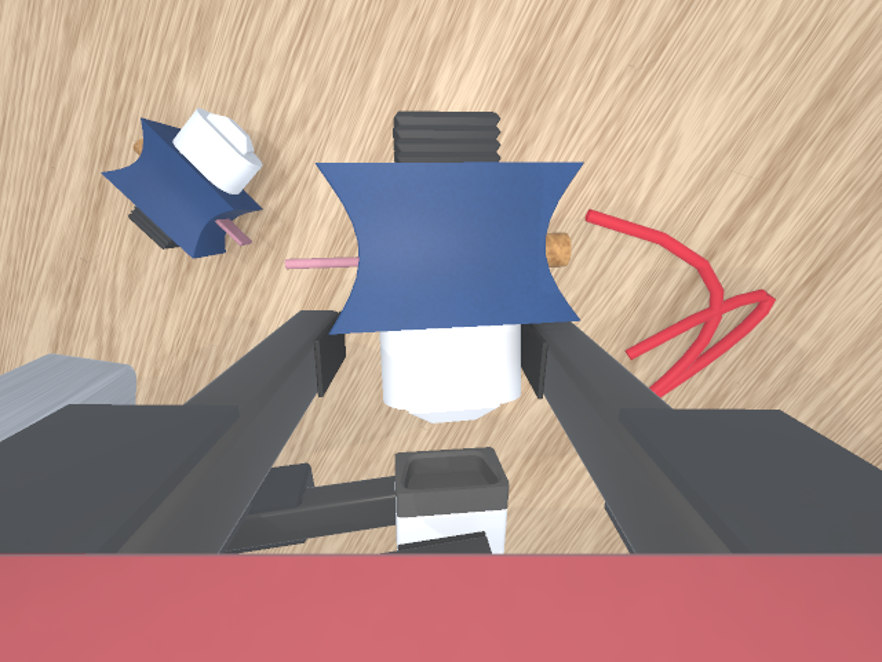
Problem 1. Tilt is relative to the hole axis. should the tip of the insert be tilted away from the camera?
yes
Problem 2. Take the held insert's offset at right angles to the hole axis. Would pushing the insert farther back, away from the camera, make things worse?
No
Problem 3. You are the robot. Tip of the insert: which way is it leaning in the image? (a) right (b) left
a
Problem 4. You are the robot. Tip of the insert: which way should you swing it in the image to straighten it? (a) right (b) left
b
